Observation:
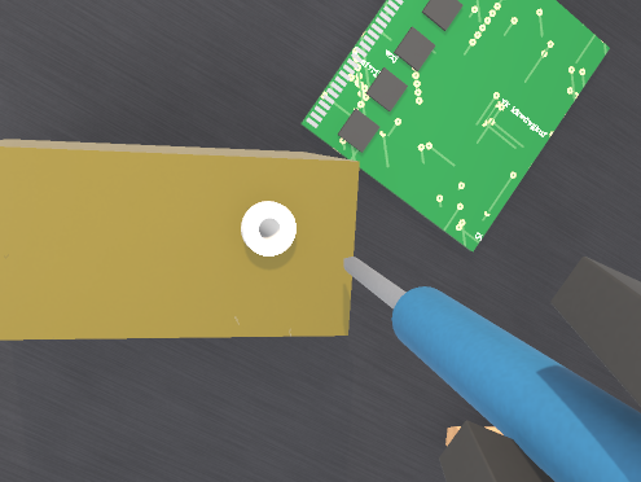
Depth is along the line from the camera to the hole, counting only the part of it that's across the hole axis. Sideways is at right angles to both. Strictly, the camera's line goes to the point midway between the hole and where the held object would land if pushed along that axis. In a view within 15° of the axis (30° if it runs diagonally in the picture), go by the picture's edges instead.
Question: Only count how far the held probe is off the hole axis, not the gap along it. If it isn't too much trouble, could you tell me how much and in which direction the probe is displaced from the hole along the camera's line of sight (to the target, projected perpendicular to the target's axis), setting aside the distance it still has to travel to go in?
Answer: 17.2 mm away from the camera
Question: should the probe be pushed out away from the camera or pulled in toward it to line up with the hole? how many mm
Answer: pulled in toward the camera, 17.2 mm
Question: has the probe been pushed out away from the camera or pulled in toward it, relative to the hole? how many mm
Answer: pushed out away from the camera, 17.2 mm
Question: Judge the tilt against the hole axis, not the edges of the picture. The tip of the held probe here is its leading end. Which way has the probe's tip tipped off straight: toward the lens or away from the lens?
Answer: Away from the lens, by 4°.
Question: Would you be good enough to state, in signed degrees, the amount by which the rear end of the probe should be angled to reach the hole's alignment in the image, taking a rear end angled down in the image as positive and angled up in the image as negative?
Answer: -2°
